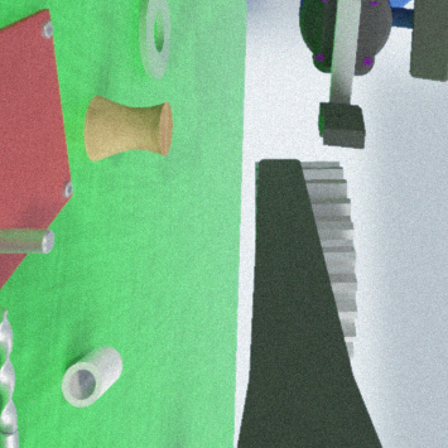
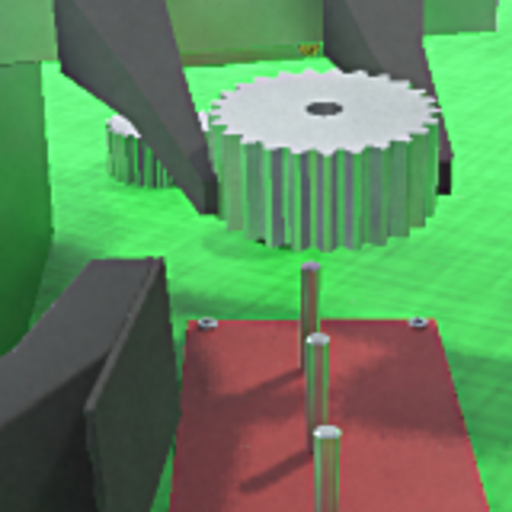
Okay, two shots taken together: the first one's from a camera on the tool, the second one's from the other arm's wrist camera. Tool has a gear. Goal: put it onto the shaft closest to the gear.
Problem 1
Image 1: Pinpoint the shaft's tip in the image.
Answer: [50, 241]
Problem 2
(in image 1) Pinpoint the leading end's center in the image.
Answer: [254, 260]
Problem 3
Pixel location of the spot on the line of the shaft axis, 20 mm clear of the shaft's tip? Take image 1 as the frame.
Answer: [142, 243]
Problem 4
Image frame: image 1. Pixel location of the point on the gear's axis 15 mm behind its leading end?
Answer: [328, 258]
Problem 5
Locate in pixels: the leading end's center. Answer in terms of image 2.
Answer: [324, 202]
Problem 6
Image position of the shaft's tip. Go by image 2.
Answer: [327, 430]
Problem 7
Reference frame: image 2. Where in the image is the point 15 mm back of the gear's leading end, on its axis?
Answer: [324, 122]
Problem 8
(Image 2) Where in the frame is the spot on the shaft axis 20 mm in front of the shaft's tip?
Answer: [329, 333]
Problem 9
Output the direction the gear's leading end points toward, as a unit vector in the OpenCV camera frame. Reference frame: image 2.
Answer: [0.00, 0.85, 0.53]
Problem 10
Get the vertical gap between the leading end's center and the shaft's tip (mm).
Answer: 44.1 mm
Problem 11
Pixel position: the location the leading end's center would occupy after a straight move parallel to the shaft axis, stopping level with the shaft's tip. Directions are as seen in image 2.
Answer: [320, 421]
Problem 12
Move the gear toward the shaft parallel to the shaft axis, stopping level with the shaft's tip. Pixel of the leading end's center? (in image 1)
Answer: [44, 255]
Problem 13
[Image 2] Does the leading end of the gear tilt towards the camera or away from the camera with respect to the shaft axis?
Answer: away
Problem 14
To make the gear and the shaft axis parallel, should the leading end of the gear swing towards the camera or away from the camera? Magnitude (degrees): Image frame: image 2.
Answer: towards, 5.4 degrees
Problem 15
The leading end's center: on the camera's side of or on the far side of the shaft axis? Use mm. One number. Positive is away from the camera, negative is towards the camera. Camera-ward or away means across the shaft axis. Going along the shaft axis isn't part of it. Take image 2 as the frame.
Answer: +3.2
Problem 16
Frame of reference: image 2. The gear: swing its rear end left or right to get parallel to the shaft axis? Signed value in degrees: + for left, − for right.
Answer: -0.9
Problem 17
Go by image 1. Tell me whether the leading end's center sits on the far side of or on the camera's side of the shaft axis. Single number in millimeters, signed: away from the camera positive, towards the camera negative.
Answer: -2.0
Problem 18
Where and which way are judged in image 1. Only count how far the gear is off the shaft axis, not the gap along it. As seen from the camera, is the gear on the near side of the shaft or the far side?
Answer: near
